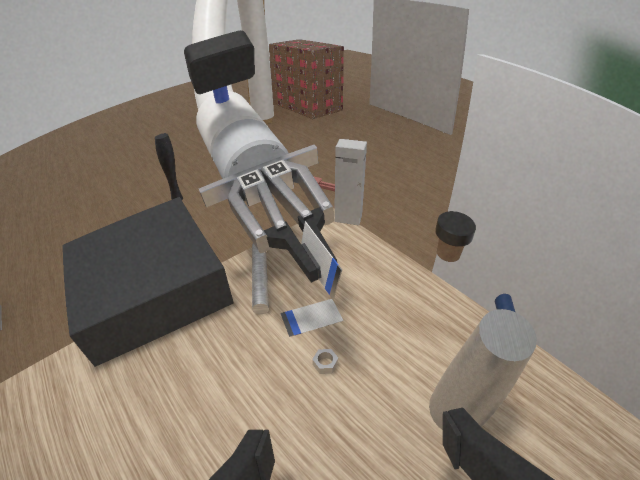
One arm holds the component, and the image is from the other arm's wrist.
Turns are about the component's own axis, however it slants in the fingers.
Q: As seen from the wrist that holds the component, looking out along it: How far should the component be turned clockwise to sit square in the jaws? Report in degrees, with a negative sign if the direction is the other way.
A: 17
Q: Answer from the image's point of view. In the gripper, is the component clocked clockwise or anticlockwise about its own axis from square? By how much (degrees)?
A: 17° clockwise
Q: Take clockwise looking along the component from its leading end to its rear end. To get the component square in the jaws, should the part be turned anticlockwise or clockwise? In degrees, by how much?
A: 17° anticlockwise
